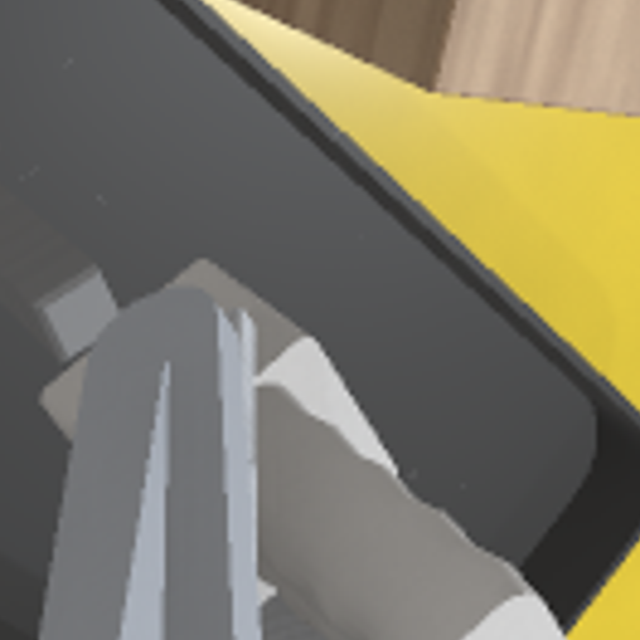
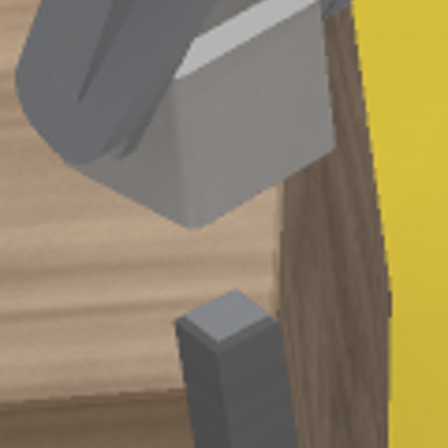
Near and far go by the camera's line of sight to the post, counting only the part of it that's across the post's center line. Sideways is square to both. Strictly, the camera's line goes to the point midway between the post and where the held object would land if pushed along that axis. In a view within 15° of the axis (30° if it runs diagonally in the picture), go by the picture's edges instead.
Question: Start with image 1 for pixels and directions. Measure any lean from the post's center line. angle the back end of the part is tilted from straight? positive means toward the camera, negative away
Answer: -2°
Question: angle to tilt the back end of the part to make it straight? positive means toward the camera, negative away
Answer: +2°
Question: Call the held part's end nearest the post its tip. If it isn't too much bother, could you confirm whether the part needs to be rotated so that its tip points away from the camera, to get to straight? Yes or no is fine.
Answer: Yes
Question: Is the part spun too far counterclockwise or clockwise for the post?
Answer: Counterclockwise
